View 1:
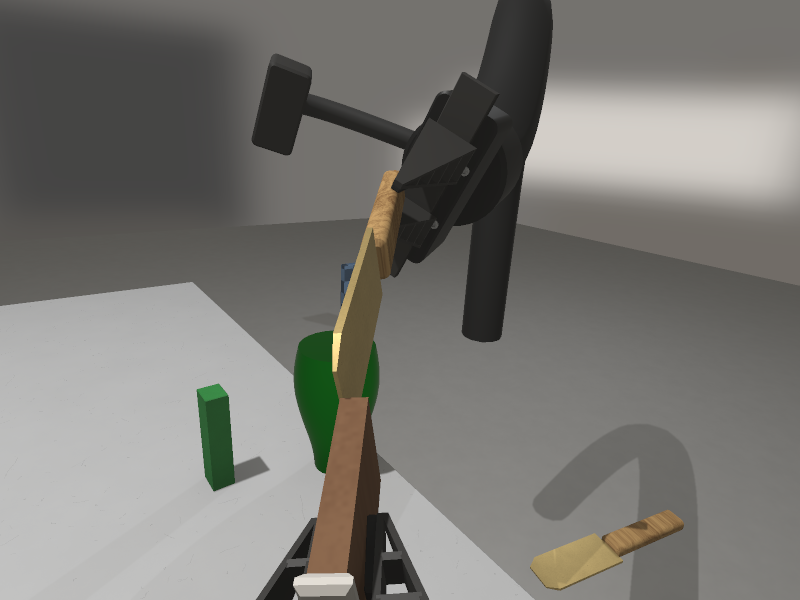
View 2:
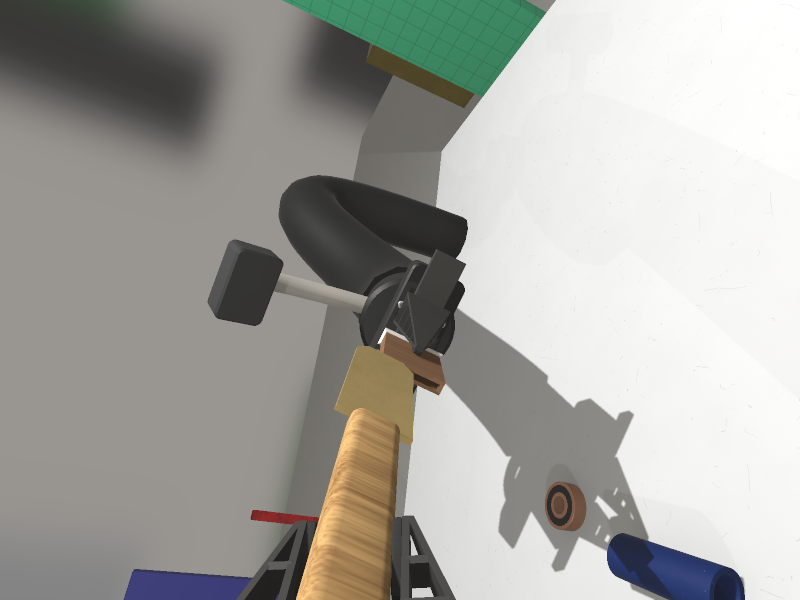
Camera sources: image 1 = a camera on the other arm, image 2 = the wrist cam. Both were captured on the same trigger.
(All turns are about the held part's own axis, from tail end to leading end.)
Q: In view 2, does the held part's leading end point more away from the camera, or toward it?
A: away
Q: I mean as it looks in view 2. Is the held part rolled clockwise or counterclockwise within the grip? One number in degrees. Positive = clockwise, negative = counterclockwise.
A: 31.1
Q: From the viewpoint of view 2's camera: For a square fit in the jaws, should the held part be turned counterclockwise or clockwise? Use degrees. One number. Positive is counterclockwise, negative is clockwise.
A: 31.1
